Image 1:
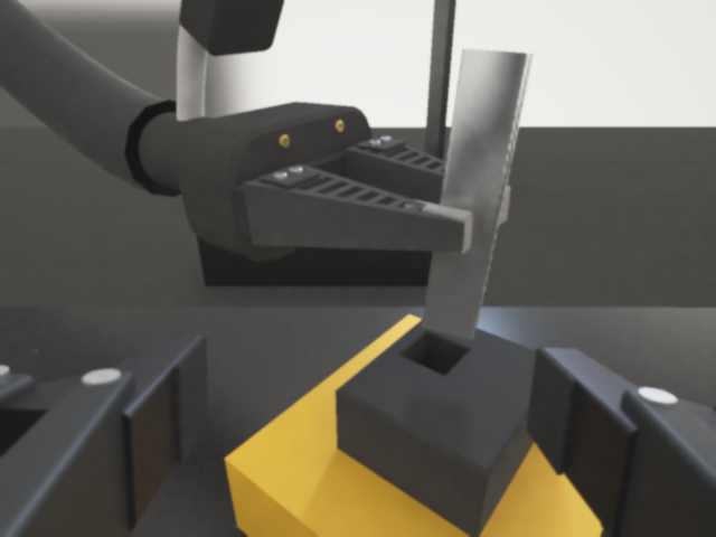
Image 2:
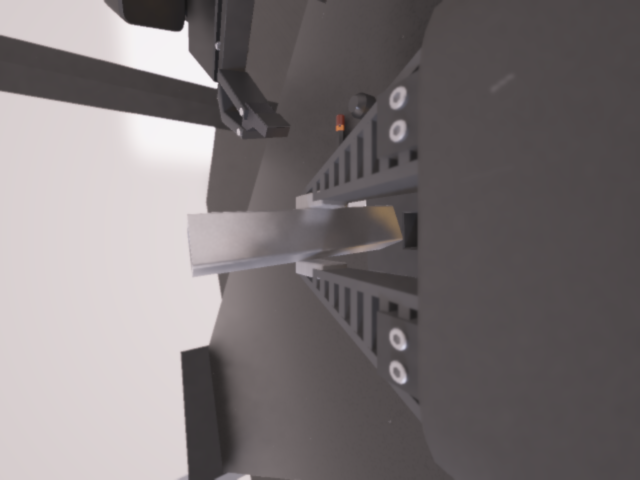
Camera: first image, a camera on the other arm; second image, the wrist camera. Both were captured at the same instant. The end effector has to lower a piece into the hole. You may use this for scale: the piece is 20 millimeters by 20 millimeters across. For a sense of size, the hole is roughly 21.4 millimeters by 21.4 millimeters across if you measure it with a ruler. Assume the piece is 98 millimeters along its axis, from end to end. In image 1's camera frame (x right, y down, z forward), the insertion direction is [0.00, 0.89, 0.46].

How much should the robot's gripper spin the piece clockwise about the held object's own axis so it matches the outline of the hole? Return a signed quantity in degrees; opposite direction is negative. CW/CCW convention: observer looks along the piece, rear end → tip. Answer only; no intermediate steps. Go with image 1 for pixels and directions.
+18.0
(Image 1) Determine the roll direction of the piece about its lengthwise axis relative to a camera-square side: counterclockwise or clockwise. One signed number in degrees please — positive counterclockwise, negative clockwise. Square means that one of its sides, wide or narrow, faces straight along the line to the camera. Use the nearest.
-5.1
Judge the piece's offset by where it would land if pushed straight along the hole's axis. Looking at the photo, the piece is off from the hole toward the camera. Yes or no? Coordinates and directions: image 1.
Yes
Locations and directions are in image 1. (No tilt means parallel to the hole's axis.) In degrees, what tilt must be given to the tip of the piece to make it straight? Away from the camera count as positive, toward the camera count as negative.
+1.8°
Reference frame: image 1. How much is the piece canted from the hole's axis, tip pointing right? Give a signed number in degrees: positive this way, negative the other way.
-3.3
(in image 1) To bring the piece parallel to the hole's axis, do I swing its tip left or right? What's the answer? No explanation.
Right
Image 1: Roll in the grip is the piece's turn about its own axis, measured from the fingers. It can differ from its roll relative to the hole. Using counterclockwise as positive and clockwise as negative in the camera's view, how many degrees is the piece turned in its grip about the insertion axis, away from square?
+17.9°
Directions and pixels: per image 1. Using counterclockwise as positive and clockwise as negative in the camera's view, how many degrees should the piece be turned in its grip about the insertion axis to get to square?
-17.9°
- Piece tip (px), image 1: [451, 320]
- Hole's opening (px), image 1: [435, 351]
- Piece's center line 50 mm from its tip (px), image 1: [472, 200]
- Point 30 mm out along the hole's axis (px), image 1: [440, 290]
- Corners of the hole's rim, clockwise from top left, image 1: [400, 353], [426, 331], [469, 349], [444, 374]
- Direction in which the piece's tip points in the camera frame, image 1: [-0.06, 0.89, 0.44]
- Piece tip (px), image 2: [385, 227]
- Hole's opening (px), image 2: [418, 230]
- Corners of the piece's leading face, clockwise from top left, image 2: [369, 217], [392, 204], [403, 239], [378, 249]
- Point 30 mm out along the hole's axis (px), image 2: [380, 231]
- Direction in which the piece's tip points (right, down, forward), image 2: [0.87, -0.09, 0.48]
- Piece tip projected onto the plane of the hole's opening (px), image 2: [408, 227]
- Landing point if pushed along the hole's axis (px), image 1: [447, 359]
